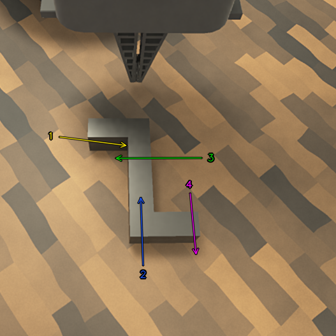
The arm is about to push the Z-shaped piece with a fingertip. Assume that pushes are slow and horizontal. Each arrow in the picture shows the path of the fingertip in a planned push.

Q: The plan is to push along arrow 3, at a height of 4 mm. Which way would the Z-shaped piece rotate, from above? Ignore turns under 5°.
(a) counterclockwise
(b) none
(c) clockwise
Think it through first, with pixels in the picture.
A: The push goes from (201, 157) to (116, 158).
In the picture, it goes mostly left.
The center of mass is at (139, 178). Projected to the push's height, it's at (138, 182).
The push's line passes above the center of mass.
Pushing left, above the center of mass, turns it counterclockwise.
Answer: a
